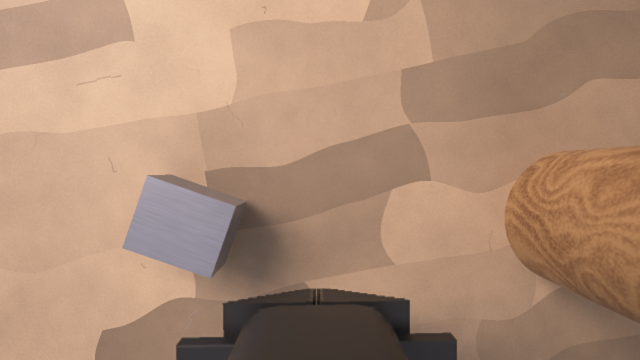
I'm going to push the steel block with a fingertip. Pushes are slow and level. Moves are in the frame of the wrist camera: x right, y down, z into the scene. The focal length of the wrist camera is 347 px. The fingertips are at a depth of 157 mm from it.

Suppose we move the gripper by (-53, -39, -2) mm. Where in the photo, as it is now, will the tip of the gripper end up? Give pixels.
(197, 213)

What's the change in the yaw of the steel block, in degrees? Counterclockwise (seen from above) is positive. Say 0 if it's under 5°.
20

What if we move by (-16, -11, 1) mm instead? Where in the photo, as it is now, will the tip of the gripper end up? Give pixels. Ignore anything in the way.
(281, 272)

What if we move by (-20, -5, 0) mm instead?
(271, 288)
